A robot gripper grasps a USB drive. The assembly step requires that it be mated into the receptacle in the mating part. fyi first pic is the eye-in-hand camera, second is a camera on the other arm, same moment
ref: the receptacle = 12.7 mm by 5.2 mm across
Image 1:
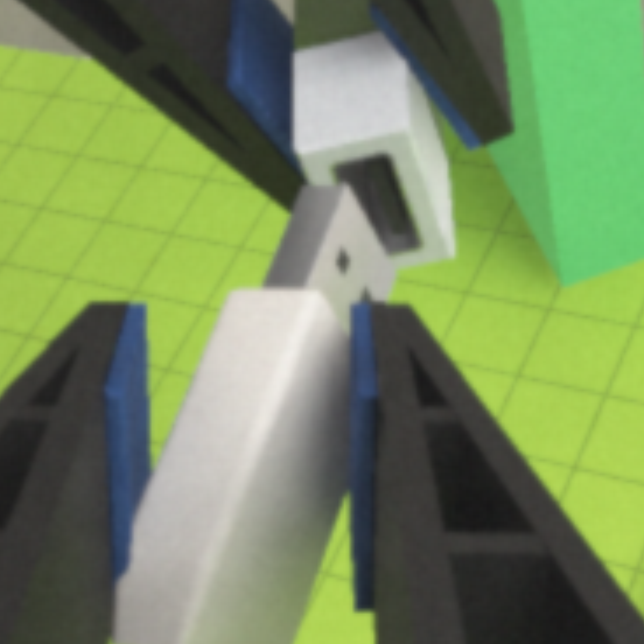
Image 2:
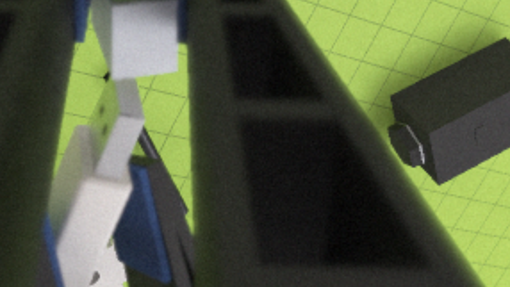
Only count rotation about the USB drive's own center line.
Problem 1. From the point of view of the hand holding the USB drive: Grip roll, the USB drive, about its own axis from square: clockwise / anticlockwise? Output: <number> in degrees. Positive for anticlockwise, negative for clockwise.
24
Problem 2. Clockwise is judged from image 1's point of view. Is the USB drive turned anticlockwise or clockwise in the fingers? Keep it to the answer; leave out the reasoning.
anticlockwise
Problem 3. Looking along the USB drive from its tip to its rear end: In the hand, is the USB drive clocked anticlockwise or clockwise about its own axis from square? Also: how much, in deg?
24° clockwise
